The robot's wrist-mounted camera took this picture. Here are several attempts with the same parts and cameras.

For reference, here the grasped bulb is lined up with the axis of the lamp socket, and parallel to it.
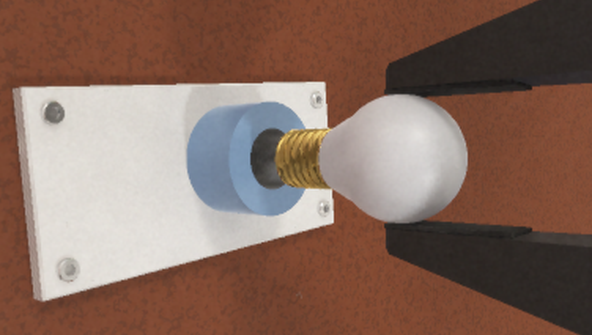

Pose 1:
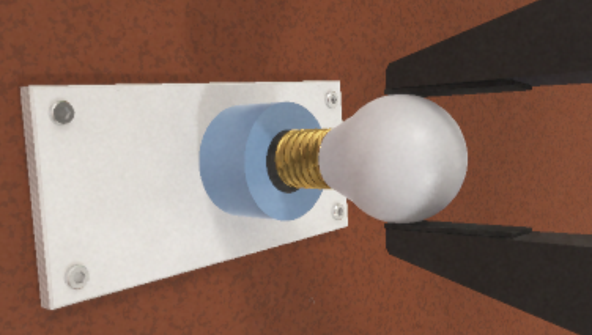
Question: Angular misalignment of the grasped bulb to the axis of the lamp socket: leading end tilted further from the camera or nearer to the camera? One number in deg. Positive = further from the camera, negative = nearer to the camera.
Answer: 0
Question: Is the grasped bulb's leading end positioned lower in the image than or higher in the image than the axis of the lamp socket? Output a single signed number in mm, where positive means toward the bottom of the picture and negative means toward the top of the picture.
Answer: -0.6
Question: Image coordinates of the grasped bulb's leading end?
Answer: (294, 158)
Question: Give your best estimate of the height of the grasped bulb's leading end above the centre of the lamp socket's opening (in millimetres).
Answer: 0.2

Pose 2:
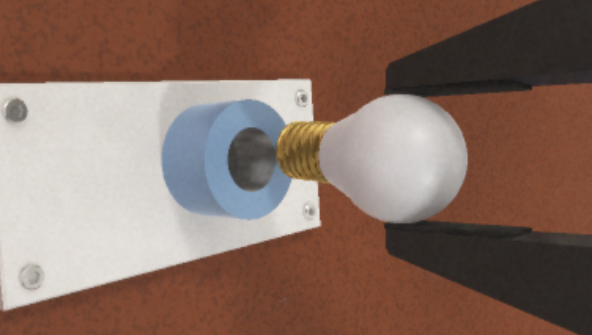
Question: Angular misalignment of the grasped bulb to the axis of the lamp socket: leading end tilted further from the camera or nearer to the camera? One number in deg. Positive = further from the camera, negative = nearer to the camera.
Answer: 0
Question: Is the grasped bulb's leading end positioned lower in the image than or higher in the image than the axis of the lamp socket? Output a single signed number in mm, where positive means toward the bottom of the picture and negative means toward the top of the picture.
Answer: -2.2
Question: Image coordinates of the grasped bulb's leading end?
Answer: (295, 149)
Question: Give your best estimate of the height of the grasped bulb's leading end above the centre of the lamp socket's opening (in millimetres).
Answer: 5.5

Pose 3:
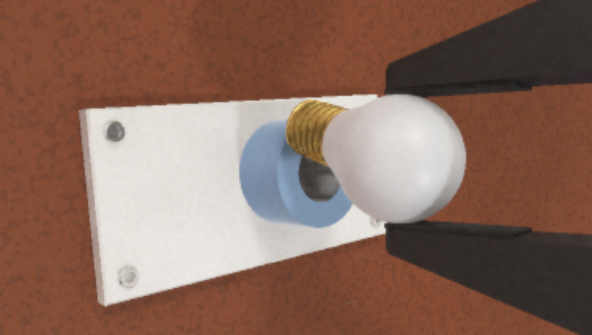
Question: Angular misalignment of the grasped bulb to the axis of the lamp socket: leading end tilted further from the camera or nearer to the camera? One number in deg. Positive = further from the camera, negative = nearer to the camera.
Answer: 1
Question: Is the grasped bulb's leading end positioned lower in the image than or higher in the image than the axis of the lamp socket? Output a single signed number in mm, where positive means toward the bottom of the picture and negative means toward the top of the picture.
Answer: -11.3
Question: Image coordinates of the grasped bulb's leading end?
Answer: (307, 126)
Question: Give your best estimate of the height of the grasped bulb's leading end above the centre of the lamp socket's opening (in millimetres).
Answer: 4.2

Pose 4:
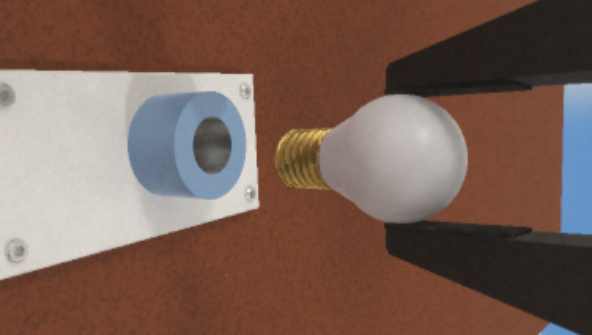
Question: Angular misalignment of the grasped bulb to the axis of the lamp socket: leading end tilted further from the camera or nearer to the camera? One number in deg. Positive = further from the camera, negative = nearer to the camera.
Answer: 11
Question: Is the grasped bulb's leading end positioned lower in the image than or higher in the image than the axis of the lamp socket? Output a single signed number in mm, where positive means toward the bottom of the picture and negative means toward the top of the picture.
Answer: 3.0
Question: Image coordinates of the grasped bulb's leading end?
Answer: (294, 158)
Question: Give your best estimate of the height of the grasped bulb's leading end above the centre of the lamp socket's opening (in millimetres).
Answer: 25.4

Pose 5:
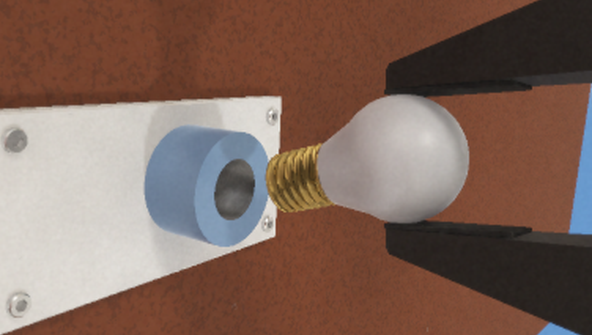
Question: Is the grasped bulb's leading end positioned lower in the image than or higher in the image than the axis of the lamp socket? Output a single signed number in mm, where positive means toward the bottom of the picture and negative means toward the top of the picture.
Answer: -3.6
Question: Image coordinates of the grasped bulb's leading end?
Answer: (282, 183)
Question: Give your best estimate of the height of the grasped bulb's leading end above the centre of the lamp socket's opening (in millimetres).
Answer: 13.2

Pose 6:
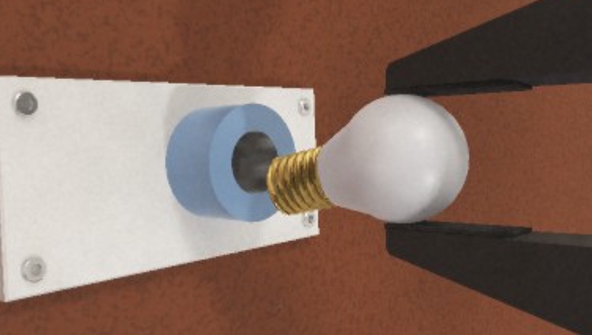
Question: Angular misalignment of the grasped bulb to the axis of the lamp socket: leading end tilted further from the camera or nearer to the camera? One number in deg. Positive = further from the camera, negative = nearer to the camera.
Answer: -9
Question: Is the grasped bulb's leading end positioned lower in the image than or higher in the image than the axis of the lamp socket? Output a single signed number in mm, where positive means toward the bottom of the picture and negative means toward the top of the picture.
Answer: 5.4
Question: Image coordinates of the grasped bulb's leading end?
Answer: (283, 186)
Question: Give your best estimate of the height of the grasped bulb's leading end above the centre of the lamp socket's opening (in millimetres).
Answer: 7.5

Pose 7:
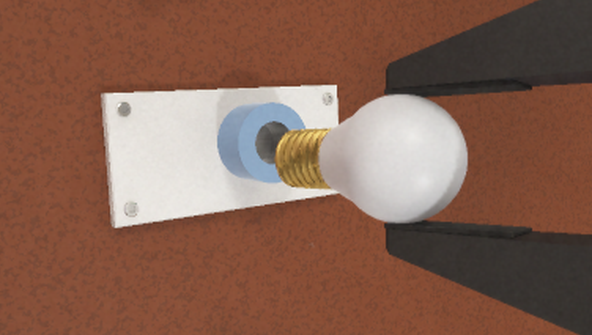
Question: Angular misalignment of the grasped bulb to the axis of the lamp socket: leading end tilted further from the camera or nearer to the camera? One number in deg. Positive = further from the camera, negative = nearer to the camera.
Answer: -13
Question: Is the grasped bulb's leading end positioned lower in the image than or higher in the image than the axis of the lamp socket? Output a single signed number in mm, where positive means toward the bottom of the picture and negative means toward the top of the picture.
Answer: 4.0
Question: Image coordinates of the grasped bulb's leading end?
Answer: (294, 158)
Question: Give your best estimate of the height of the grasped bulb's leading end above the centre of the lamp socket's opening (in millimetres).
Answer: 62.5
